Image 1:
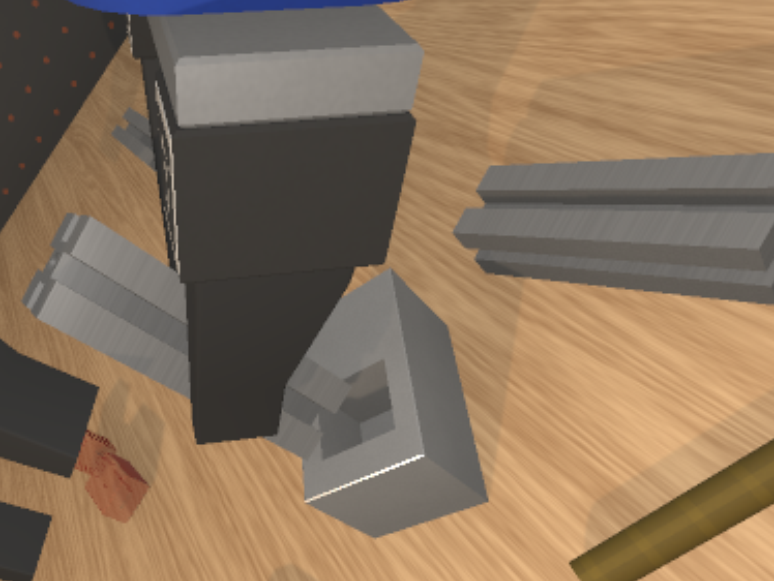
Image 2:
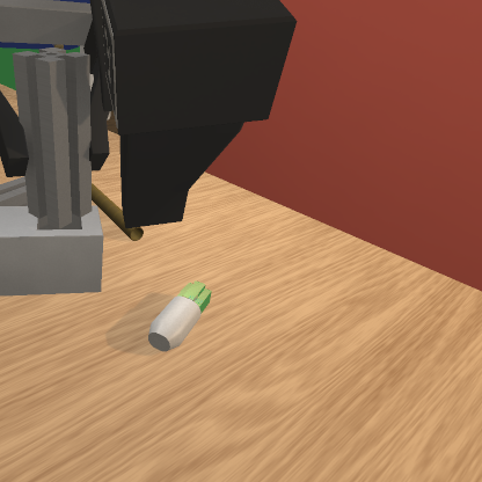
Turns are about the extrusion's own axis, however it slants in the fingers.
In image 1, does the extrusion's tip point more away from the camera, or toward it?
Away
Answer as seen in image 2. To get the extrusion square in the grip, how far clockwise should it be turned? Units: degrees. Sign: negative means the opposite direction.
29
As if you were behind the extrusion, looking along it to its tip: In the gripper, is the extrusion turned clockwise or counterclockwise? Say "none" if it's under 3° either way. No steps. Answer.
Counterclockwise
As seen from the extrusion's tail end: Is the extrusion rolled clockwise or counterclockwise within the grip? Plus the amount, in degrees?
29° counterclockwise
